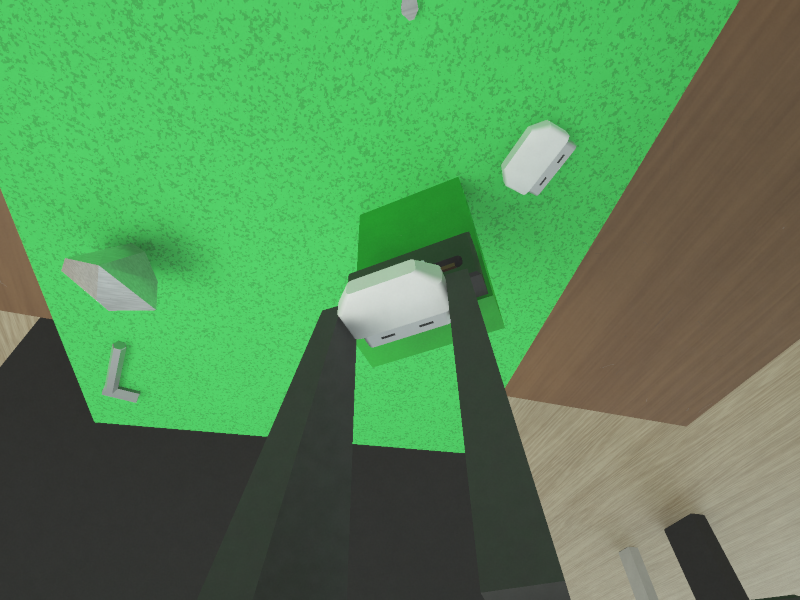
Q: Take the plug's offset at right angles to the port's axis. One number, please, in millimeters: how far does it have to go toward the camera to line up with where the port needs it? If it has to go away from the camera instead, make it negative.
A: -24.0 mm
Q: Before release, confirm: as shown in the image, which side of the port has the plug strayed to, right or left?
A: Left
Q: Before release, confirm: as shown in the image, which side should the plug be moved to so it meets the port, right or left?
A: Right
